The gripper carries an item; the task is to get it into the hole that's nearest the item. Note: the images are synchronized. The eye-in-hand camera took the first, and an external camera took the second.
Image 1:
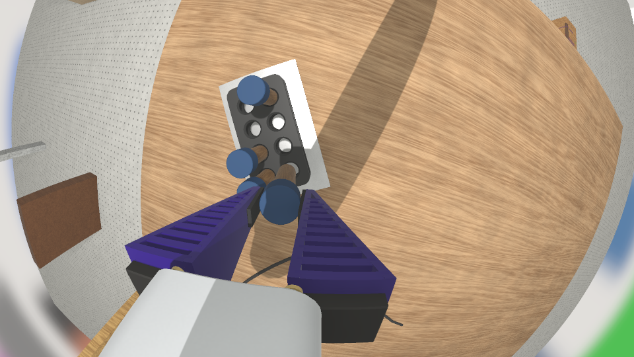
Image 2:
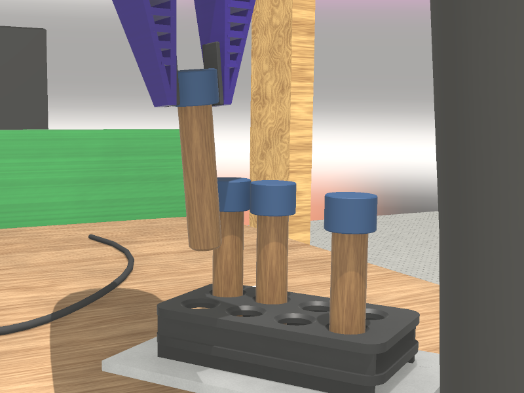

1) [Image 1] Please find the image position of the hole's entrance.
(290, 170)
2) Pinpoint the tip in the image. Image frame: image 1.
(286, 172)
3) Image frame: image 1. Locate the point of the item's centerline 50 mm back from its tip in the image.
(283, 186)
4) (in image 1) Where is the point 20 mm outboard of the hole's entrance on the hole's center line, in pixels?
(287, 175)
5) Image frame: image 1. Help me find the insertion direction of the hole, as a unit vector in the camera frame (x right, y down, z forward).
[0.02, -0.23, 0.97]
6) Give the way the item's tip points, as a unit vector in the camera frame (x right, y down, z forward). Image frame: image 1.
[-0.10, -0.22, 0.97]
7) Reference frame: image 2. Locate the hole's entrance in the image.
(200, 303)
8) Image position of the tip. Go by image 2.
(205, 247)
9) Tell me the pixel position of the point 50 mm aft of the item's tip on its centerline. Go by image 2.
(198, 151)
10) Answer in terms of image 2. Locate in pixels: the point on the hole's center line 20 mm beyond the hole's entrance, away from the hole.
(200, 266)
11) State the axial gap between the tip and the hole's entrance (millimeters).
30.9 mm
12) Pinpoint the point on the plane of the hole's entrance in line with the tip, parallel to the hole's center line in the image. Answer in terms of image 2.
(205, 305)
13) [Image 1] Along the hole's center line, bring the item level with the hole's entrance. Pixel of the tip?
(291, 166)
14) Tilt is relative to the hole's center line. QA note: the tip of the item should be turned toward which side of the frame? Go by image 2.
Left
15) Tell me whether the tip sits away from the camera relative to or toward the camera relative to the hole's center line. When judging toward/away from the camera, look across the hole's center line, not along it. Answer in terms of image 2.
Toward
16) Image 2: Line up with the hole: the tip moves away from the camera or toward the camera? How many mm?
Away, 4.6 mm
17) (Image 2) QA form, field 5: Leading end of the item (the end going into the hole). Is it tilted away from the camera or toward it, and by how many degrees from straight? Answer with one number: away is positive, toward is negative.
5°
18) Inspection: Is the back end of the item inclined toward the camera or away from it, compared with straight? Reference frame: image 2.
The back end is inclined 5° toward the camera.
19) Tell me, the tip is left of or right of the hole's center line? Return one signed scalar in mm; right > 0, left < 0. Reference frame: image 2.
2.5
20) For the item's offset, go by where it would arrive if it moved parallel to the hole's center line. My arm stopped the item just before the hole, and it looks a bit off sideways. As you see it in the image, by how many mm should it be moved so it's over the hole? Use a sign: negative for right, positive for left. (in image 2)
+2.5 mm
